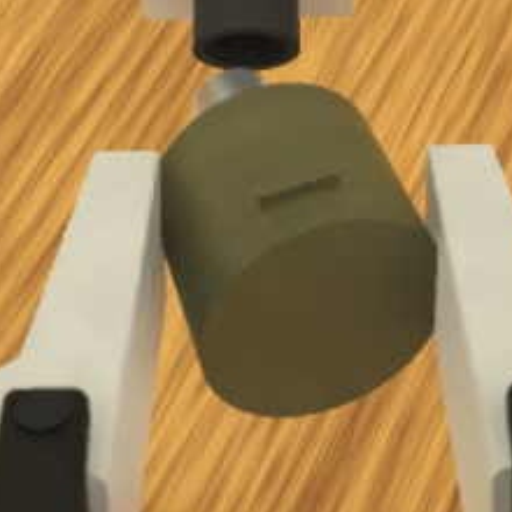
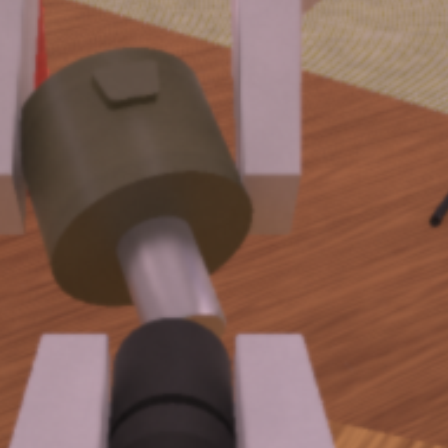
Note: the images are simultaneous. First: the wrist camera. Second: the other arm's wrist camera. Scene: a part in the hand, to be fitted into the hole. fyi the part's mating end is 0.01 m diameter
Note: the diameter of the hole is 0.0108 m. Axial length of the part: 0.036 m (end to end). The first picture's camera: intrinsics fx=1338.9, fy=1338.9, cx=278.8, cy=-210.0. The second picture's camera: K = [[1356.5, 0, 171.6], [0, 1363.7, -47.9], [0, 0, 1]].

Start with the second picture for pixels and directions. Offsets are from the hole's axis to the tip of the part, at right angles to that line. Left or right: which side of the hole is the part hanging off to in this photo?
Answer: right
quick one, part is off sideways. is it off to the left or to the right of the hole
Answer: to the right
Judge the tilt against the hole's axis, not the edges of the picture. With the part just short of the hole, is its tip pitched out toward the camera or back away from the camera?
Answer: Back away from the camera
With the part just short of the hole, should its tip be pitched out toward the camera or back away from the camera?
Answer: Out toward the camera
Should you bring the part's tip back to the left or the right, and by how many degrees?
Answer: The left, 17°
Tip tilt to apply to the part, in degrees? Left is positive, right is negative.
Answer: +17°
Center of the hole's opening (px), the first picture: (246, 50)
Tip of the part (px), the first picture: (230, 98)
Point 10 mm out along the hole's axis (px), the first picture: (246, 126)
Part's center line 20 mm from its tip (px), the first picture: (278, 210)
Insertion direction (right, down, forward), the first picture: [-0.01, -0.83, 0.56]
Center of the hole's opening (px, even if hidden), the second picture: (172, 371)
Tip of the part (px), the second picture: (188, 337)
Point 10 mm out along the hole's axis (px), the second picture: (172, 327)
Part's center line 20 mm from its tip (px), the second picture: (141, 208)
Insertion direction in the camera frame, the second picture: [0.00, 0.25, -0.97]
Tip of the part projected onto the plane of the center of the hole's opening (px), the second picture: (189, 367)
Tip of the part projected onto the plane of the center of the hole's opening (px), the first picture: (230, 49)
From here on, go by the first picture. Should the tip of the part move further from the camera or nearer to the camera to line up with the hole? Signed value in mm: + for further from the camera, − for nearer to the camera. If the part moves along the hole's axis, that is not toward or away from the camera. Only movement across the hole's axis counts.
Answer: 0.4
